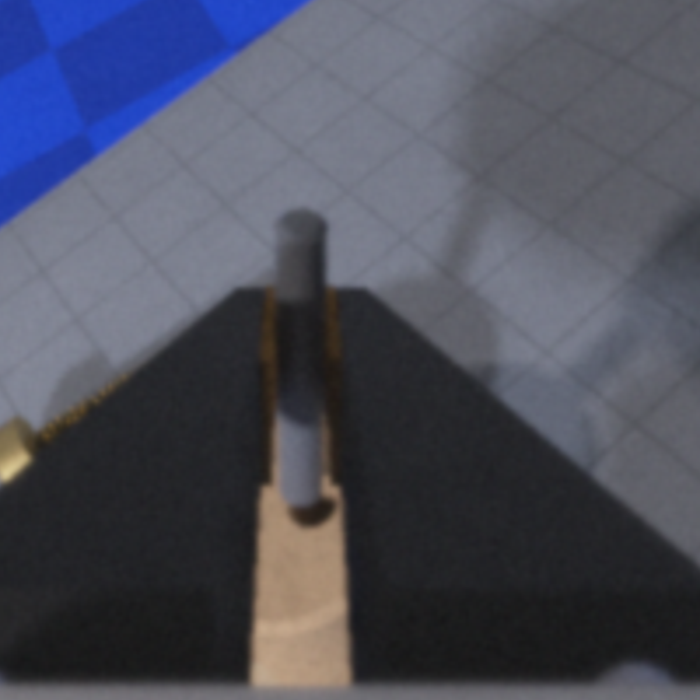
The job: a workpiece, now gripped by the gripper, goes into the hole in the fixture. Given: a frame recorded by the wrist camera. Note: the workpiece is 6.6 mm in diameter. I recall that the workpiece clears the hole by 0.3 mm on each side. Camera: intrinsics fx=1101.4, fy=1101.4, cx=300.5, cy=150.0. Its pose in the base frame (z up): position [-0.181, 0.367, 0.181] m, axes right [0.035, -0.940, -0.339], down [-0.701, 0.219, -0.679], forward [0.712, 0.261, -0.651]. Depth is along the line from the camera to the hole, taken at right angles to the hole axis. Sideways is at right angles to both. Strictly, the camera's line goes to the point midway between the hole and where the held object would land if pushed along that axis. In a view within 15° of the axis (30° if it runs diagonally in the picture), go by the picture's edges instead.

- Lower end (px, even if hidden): (301, 491)
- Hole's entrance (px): (313, 501)
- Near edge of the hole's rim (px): (326, 518)
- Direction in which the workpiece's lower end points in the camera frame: [0.00, 0.81, 0.59]
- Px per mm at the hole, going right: 6.7
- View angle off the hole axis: 33.9°
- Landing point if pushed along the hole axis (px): (311, 505)
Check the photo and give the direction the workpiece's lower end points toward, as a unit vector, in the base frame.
[-0.15, 0.33, -0.93]
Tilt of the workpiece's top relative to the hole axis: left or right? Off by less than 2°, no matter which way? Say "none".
Right
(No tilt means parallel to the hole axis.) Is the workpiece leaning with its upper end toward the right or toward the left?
Its upper end is leaning toward the right.
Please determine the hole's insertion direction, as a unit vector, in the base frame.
[0.00, 0.00, -1.00]
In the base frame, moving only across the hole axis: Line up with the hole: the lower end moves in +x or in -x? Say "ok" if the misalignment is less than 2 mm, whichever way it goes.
ok
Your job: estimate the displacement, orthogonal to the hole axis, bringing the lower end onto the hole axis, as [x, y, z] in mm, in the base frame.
[0.6, -0.4, 0.0]
